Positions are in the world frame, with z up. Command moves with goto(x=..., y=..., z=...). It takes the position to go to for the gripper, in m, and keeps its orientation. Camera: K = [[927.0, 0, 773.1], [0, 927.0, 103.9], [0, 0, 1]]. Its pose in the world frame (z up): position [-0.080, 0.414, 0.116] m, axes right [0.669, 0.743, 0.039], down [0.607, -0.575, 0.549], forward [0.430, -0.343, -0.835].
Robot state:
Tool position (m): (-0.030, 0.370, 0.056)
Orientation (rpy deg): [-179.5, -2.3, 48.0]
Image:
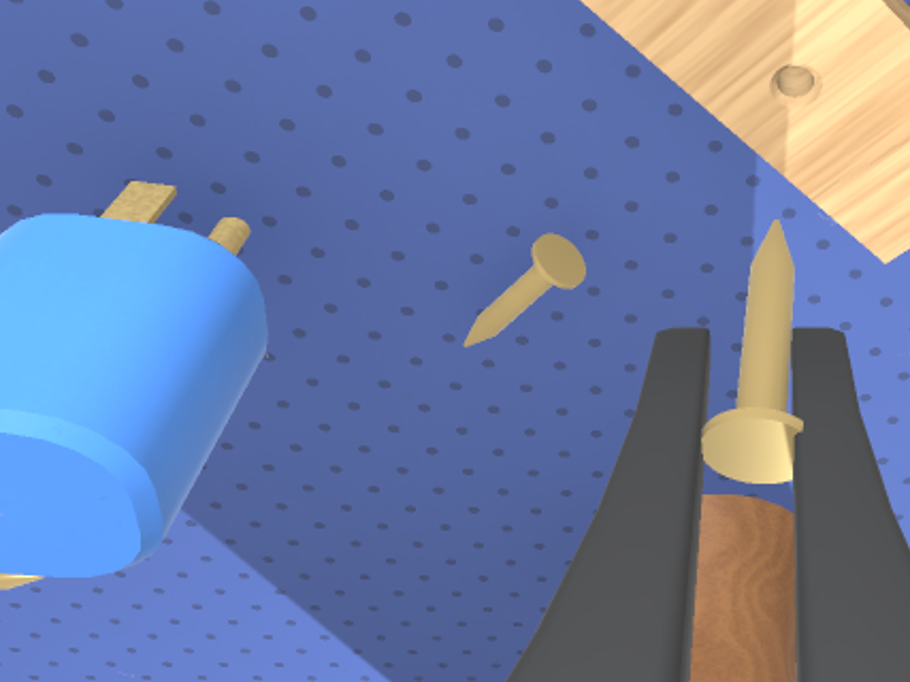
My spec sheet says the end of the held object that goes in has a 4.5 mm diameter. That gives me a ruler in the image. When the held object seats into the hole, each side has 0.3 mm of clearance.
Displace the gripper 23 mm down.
goto(x=-0.030, y=0.370, z=0.033)

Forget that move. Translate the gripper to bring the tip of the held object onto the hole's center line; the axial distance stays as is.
goto(x=-0.025, y=0.371, z=0.056)
